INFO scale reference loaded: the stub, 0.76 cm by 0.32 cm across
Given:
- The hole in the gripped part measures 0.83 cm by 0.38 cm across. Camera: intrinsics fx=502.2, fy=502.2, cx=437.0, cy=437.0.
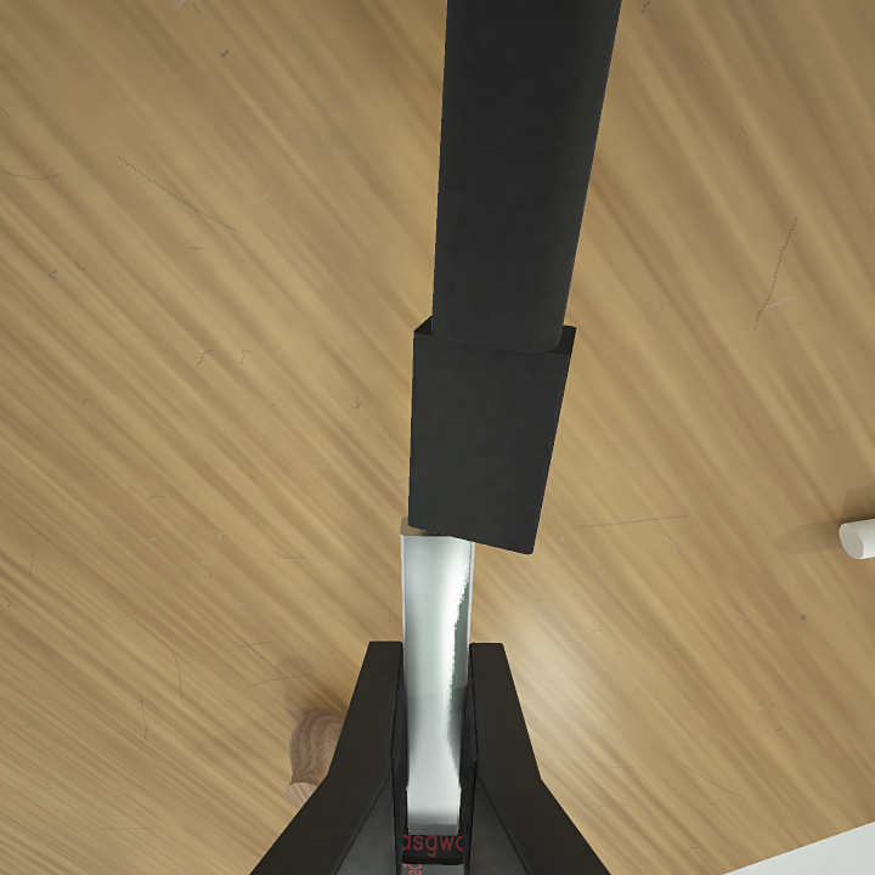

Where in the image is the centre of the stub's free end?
[438, 526]
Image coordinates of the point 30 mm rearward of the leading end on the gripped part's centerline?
[515, 183]
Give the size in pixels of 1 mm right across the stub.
9.7
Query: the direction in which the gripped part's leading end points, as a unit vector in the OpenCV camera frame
[-0.05, 0.87, 0.49]
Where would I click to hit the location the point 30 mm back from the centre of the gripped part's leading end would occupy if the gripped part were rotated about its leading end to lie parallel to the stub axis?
[495, 182]
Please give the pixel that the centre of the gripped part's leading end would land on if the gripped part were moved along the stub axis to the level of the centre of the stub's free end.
[475, 531]
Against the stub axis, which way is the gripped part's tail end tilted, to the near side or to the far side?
Near side
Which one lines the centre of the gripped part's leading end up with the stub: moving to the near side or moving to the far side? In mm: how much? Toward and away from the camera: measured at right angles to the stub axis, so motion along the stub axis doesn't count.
Far side, 0.5 mm
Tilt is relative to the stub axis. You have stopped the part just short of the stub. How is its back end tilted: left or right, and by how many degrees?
Right, 2.5°
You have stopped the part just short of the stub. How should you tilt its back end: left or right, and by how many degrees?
Left, 2.5°
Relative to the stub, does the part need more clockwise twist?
No.
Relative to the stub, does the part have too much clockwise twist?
Yes.
